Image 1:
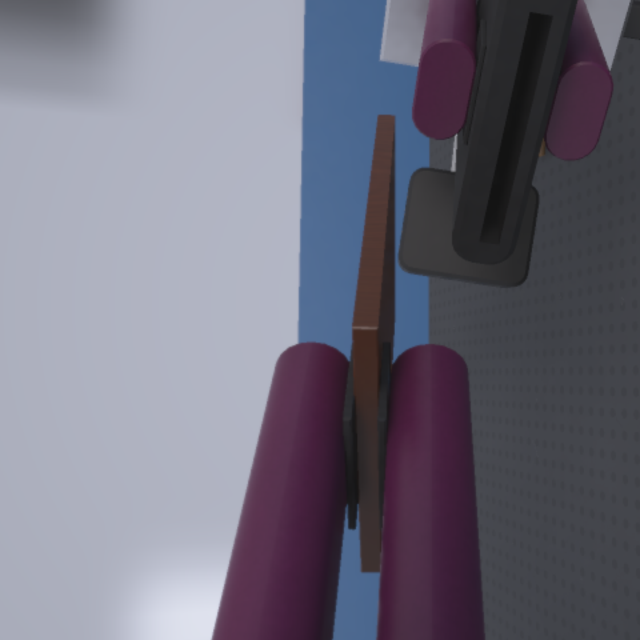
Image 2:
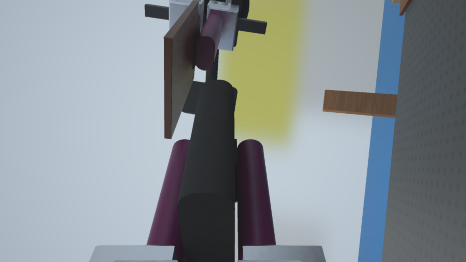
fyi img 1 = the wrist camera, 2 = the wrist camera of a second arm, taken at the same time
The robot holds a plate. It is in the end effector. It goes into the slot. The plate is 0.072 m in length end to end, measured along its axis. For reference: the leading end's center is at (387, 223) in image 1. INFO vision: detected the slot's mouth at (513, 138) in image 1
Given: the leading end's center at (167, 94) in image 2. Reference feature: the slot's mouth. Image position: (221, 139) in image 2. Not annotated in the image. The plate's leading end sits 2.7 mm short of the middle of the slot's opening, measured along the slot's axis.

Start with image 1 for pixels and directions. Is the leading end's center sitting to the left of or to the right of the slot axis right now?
left
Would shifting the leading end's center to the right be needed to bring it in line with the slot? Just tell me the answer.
yes
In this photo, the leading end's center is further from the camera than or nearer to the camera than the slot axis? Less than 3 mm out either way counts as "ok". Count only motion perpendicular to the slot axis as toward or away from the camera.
further
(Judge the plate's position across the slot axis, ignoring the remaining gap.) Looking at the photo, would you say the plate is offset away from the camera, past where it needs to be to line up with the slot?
Yes
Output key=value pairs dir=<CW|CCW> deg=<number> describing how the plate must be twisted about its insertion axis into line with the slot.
dir=CW deg=7.5
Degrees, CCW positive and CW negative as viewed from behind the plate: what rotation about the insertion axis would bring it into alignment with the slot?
-7.5°
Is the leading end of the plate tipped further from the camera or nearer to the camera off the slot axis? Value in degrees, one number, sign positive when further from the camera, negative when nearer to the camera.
0.6
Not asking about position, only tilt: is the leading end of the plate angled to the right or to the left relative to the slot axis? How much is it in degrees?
left, 2.8°
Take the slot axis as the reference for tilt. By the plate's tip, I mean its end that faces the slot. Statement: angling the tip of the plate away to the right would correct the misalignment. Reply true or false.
true
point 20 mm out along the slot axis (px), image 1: (516, 182)
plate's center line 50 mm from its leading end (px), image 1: (375, 369)
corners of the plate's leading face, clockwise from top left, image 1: (377, 114), (395, 114), (395, 317), (380, 317)
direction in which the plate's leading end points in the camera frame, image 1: [0.01, -0.57, 0.82]
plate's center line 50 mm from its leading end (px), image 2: (187, 54)
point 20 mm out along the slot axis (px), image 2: (222, 116)
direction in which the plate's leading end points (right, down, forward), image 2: [-0.05, 0.57, -0.82]
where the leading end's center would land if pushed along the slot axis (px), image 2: (166, 97)
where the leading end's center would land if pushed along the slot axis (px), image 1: (388, 217)
